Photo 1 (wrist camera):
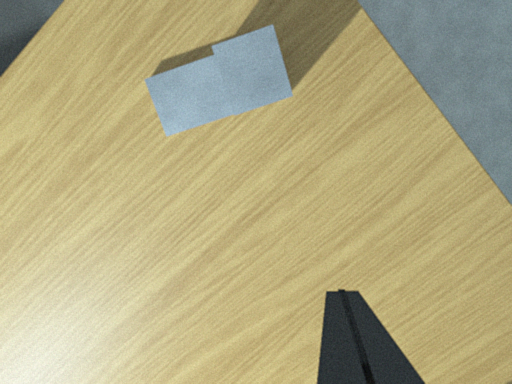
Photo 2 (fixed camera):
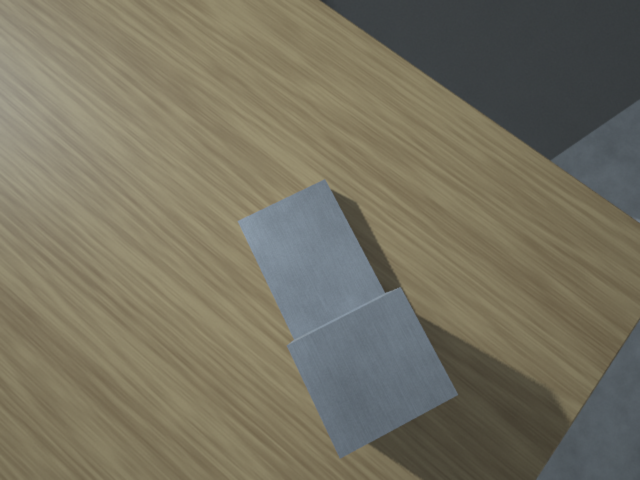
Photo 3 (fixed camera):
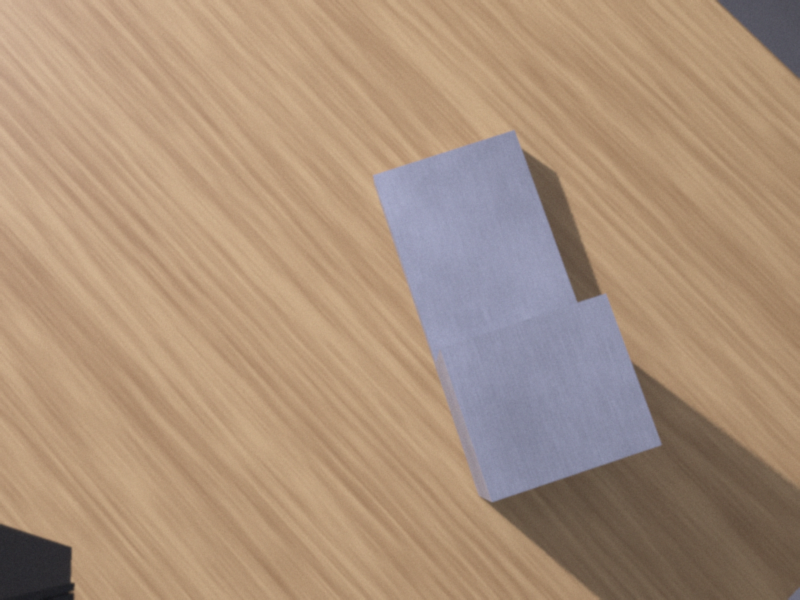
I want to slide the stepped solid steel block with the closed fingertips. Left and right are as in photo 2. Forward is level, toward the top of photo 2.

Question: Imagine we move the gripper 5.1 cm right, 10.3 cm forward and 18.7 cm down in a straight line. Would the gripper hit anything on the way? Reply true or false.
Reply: false
